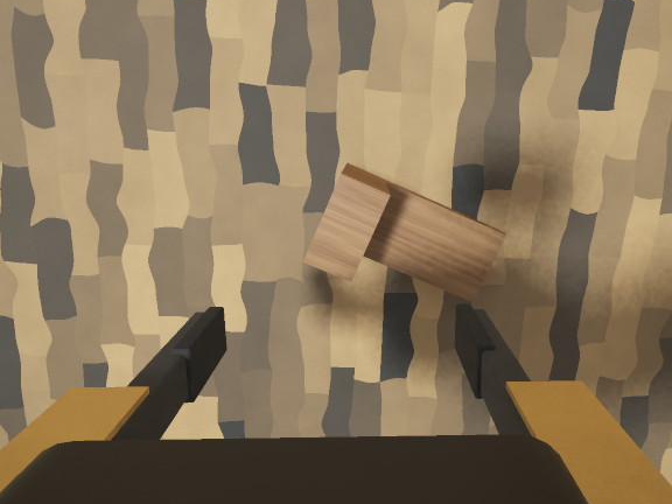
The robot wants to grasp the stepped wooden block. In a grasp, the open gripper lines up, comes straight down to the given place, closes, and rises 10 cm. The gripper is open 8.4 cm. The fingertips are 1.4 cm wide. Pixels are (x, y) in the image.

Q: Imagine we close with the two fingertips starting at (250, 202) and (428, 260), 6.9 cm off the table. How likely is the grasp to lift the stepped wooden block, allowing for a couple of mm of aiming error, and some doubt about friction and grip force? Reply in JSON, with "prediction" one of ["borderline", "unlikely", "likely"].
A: {"prediction": "borderline"}
